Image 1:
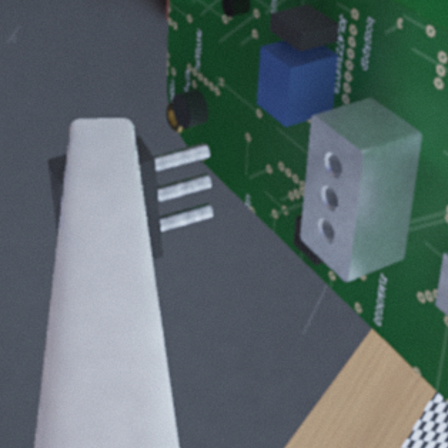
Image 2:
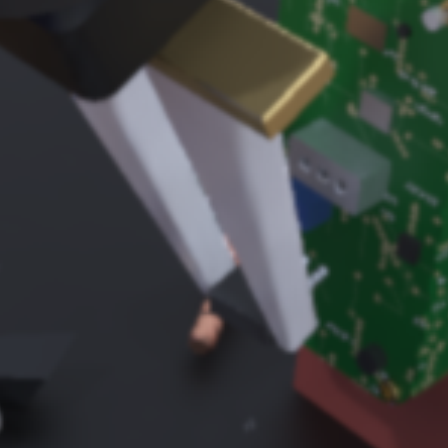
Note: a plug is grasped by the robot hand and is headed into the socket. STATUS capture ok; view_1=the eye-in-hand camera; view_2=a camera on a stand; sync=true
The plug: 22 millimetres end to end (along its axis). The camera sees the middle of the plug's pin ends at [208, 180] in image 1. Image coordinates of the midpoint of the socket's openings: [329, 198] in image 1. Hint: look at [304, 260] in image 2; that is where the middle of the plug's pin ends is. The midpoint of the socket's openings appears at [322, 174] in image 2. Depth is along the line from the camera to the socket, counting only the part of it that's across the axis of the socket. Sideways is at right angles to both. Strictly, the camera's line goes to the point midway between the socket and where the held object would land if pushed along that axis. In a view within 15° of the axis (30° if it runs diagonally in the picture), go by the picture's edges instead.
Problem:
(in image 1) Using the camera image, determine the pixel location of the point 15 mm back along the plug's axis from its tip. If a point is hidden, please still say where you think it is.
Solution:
[106, 208]
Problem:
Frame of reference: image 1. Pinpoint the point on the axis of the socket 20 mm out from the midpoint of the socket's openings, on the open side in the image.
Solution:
[197, 246]
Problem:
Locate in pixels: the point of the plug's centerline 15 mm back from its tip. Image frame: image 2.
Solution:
[258, 301]
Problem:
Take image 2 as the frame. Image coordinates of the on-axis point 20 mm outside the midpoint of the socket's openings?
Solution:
[255, 212]
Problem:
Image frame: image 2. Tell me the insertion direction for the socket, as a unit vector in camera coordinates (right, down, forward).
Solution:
[0.74, -0.35, 0.58]
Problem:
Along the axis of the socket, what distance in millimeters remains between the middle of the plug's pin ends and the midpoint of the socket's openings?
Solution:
8.2 mm
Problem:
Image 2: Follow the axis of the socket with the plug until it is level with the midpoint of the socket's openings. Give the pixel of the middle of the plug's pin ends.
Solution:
[330, 244]
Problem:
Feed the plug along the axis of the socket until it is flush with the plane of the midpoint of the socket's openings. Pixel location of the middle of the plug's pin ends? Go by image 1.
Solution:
[256, 164]
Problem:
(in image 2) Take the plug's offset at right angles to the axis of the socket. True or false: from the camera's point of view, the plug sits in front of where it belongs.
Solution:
False
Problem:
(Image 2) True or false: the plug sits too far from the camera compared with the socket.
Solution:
True
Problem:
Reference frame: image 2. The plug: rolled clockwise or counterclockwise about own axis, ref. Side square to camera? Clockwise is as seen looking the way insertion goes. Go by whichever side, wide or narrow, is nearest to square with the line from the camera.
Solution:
counterclockwise
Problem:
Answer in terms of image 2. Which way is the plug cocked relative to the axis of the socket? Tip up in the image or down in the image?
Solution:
up
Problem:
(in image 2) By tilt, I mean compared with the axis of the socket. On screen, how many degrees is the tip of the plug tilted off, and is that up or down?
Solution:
10°, up
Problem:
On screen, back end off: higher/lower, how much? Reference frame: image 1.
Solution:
Higher, 3°
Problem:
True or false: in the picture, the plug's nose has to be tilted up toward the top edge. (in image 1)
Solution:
True
